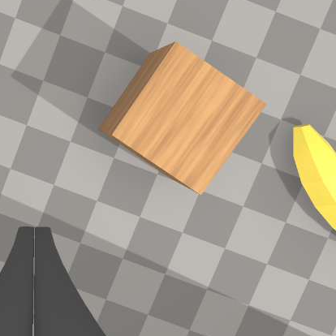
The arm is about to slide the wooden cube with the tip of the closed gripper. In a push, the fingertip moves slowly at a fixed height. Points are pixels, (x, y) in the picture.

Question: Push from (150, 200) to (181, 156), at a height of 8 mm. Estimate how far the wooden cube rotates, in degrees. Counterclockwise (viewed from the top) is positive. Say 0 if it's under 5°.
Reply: 19

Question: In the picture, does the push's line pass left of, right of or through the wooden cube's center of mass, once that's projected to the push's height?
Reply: Right of it

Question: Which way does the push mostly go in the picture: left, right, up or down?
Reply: up
